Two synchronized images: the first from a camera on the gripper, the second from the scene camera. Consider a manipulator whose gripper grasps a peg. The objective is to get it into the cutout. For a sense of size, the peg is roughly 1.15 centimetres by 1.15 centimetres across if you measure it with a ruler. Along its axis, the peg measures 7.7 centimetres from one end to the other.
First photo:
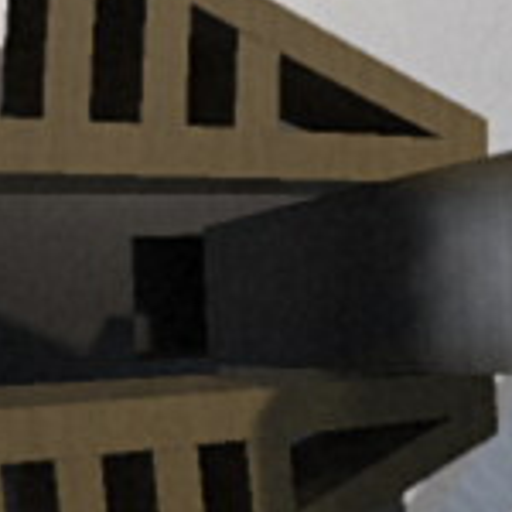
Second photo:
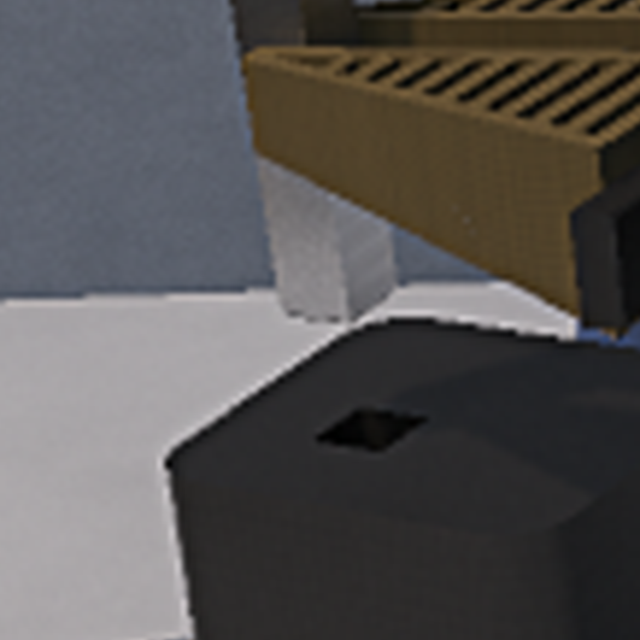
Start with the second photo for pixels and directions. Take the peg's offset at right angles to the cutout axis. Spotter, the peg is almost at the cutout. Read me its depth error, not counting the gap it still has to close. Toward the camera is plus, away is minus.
-1.1 mm

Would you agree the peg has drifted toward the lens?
No

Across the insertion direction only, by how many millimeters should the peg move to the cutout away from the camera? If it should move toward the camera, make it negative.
-1.1 mm

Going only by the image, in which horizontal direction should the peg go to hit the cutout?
Rightward

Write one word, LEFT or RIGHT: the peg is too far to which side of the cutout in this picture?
LEFT
